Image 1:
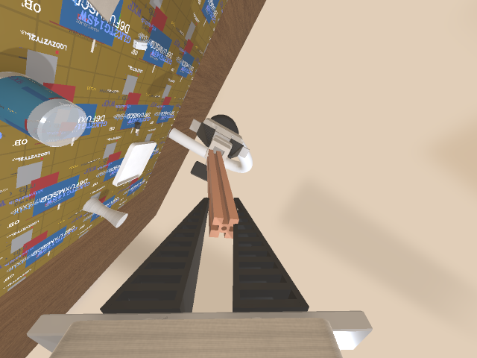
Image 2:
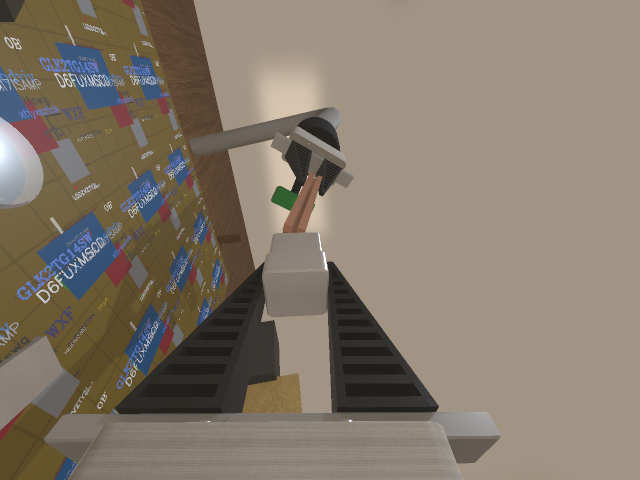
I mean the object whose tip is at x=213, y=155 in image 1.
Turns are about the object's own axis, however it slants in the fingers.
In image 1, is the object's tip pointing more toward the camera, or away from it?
away
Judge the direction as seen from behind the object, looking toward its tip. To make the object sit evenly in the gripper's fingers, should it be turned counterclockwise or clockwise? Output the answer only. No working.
counterclockwise
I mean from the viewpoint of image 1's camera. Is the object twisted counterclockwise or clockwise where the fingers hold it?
clockwise
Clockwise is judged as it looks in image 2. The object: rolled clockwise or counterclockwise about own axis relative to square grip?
counterclockwise
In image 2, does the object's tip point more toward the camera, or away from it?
toward
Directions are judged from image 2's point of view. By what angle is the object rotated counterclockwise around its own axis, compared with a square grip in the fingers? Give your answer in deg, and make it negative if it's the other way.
13
